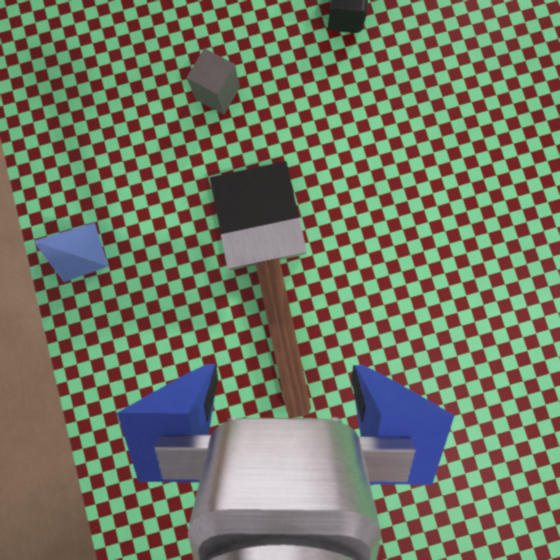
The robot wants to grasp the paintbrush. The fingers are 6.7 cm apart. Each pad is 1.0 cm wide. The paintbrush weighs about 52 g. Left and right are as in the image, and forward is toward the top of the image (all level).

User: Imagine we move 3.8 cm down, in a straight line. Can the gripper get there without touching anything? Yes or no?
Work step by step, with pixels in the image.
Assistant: Path of the gripper's tip: (284, 372) to (284, 359)
Height above the table: 8.6 cm to 4.8 cm
Nothing is in the way.
Answer: Yes

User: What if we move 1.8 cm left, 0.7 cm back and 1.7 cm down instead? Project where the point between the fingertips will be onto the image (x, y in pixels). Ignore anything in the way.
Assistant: (251, 378)

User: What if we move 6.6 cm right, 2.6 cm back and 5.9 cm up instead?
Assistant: (496, 498)

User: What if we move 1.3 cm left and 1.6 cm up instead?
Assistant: (256, 380)

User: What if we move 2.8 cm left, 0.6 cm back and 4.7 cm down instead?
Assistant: (241, 365)

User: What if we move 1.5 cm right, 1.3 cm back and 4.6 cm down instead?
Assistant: (308, 377)

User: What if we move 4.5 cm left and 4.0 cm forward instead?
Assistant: (195, 291)

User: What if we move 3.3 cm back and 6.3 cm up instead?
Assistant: (284, 529)

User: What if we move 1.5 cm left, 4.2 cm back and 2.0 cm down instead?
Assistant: (257, 441)
